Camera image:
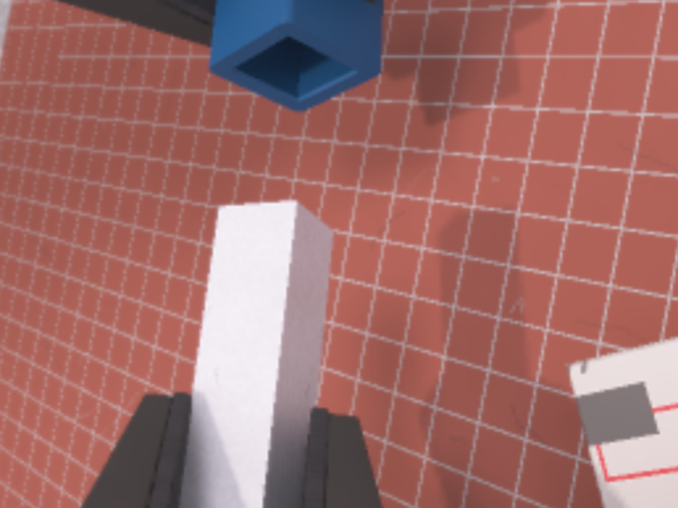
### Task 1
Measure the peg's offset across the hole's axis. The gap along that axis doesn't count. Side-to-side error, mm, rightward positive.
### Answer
-1 mm

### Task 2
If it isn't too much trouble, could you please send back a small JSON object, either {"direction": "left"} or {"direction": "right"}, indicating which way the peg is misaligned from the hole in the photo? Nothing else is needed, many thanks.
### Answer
{"direction": "left"}

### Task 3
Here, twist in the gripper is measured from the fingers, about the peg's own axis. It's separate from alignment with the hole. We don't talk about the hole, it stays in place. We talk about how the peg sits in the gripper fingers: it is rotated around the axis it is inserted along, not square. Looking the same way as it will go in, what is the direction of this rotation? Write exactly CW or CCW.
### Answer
CCW

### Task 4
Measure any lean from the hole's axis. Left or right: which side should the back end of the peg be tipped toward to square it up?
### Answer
Right

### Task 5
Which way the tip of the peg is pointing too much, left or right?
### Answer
It points too much to the right.

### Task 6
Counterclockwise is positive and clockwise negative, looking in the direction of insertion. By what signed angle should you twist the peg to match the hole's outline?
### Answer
+23°

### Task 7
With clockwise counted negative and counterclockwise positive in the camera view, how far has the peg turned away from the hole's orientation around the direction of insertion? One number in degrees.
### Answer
-23°

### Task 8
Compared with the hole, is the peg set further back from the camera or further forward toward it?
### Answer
Further back

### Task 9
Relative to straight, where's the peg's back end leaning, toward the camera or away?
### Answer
It's leaning away from the camera.

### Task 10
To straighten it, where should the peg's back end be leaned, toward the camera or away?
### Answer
It should be leaned toward the camera.

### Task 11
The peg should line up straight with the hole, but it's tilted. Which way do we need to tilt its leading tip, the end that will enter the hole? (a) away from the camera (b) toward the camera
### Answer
a
